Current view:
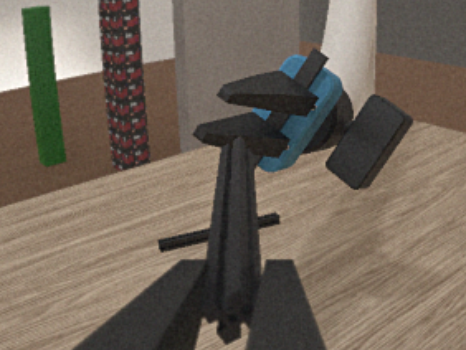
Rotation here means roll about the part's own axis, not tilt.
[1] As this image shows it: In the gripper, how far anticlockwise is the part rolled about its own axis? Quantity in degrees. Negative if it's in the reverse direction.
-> 30
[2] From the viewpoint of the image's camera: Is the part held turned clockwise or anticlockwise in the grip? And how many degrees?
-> 30 degrees anticlockwise
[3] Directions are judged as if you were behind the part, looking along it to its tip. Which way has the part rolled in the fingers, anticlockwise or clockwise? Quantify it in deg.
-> 30 degrees anticlockwise
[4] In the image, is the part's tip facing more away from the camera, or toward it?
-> Away
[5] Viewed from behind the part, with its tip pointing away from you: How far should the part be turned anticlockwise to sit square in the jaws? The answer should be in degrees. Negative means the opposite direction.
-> -30
